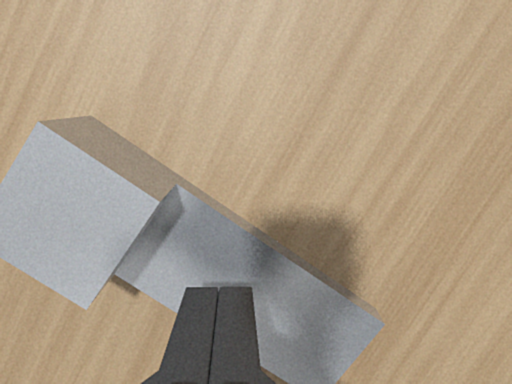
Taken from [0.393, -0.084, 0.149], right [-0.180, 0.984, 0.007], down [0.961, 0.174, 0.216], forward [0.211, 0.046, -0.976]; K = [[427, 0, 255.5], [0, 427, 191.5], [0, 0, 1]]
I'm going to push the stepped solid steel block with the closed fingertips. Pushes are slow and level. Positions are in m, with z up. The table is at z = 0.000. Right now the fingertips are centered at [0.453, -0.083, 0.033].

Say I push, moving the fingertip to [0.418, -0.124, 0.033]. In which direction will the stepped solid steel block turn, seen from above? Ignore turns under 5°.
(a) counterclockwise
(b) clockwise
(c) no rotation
a

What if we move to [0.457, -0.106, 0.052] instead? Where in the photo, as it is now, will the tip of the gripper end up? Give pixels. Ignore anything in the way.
[122, 336]
